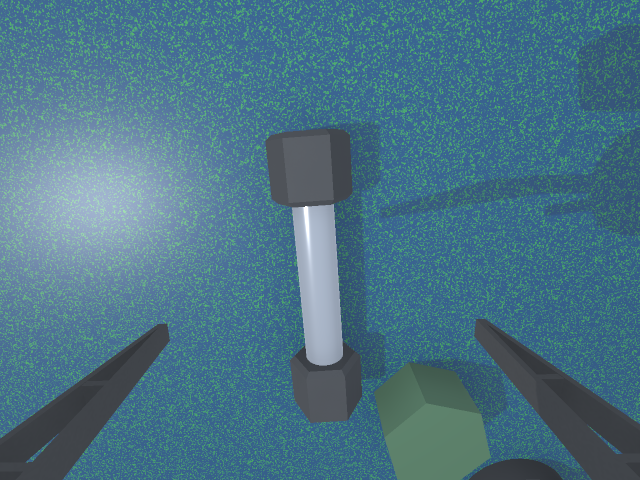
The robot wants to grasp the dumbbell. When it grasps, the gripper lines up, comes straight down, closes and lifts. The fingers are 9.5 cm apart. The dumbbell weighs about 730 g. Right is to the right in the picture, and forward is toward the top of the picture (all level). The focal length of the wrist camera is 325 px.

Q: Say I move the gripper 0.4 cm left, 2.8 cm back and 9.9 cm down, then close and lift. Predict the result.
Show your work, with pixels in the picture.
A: Open fingertips: (238, 286) and (389, 284)
Their height above the table: 1.6 cm
Way in: clear.
The fingers overlap it by 1.6 cm from their tips.
Width at the pads: 2.3 cm
Once gripped, the pads press on it head-on.
Weight: about 730 g
Center of mass: (319, 282), 0.4 cm horizontally from the middle of where it's gripped
The pads can hold that.
Answer: It's held firmly, and lifts cleanly.

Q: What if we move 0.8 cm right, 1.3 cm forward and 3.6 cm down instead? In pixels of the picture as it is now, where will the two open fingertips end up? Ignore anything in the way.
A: (224, 255) and (458, 251)

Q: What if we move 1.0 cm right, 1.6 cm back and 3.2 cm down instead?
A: (231, 325) and (457, 321)

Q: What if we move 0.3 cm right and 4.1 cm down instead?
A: (218, 281) and (438, 277)

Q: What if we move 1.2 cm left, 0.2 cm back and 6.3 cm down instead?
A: (201, 267) and (391, 264)
